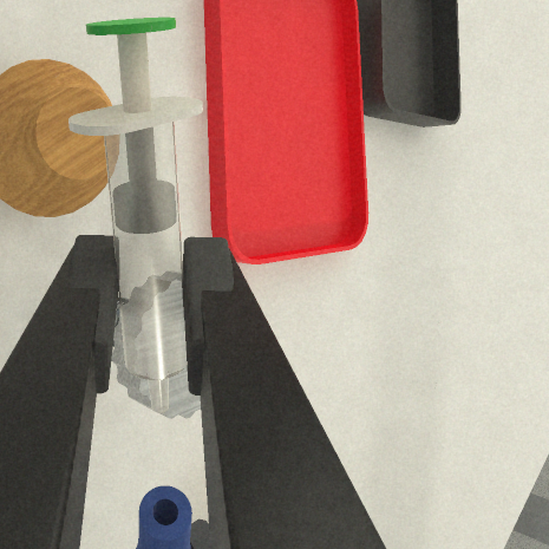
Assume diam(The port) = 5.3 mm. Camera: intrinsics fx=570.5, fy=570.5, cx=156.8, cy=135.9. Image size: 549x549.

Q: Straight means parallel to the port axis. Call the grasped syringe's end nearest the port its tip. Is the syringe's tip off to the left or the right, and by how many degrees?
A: The right, 6°

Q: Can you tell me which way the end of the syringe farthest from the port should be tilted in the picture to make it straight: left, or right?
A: Right

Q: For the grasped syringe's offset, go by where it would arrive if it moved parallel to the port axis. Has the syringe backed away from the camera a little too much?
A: Yes

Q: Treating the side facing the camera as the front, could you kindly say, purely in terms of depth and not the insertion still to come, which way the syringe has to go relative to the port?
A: Toward the front

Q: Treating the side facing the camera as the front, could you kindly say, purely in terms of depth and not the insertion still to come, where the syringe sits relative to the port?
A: Behind it

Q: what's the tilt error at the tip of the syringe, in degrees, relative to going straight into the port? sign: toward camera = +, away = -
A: +11°

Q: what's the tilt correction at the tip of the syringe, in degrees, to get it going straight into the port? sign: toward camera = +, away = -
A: -11°

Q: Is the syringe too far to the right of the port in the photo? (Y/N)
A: N

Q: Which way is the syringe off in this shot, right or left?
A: It's off to the left.
